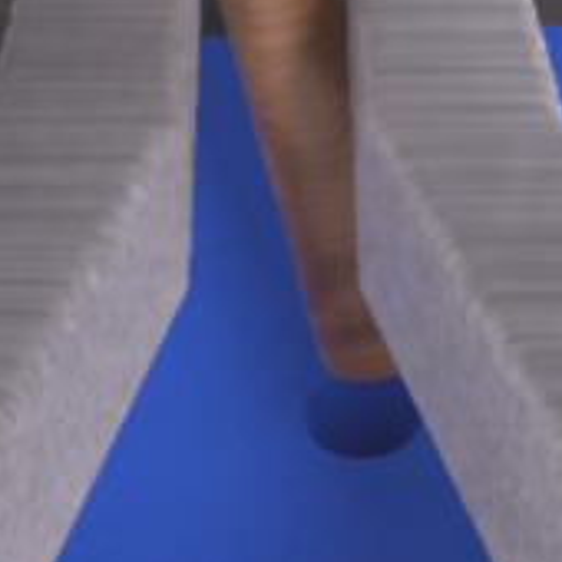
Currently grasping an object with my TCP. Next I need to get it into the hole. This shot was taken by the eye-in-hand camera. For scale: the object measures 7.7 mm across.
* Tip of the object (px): (374, 341)
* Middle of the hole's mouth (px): (363, 413)
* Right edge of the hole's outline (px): (423, 409)
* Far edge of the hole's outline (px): (360, 370)
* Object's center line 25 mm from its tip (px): (291, 41)
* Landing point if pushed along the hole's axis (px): (381, 434)
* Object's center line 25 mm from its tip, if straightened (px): (350, 44)
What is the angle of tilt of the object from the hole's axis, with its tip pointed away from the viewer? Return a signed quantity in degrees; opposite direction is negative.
-3
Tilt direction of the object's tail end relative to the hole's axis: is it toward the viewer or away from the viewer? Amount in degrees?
Away, 3 degrees
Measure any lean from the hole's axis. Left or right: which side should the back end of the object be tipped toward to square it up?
Right
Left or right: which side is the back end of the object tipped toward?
Left
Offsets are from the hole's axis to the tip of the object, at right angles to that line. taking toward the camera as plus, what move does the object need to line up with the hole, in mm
-2 mm
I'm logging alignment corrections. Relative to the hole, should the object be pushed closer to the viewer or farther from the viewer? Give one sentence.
It should be pushed farther from the viewer.
